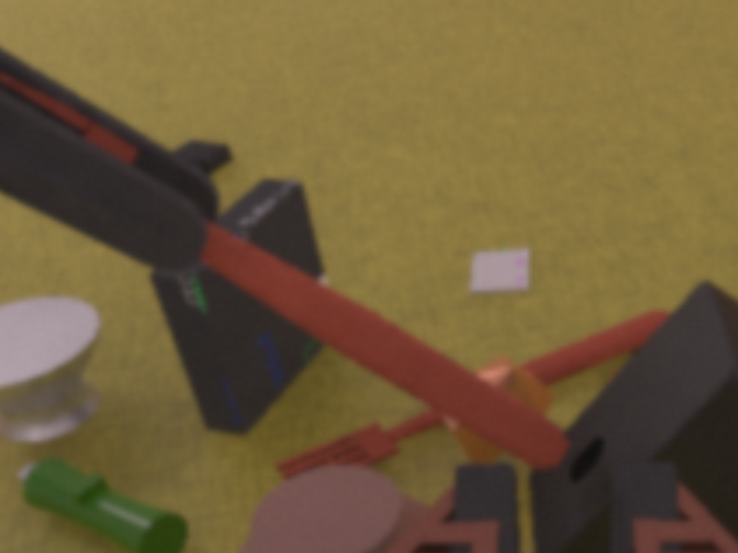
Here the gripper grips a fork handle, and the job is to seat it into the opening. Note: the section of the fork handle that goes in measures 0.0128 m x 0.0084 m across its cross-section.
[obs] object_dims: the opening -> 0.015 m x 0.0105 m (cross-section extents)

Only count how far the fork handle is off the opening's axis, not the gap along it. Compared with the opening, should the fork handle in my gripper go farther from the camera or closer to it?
It should go farther from the camera.
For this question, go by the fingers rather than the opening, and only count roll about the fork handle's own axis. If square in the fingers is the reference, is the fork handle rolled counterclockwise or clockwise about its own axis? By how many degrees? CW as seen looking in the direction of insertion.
Unclear from this view: somewhere between 20° counterclockwise and 53° counterclockwise. I'd look again from closer, or from another side.
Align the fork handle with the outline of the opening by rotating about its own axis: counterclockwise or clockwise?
Clockwise
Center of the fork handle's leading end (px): (559, 454)
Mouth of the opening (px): (586, 460)
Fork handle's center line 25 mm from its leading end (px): (479, 406)
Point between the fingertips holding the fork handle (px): (208, 236)
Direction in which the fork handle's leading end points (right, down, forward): [0.80, 0.47, 0.38]
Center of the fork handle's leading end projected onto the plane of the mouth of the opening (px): (588, 470)
